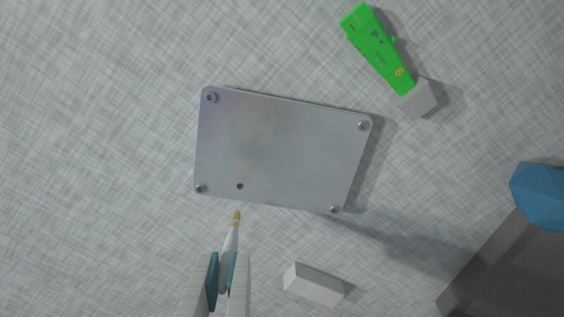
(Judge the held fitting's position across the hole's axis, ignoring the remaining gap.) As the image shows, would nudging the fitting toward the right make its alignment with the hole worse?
Yes
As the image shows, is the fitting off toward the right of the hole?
Yes
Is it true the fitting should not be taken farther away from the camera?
Yes
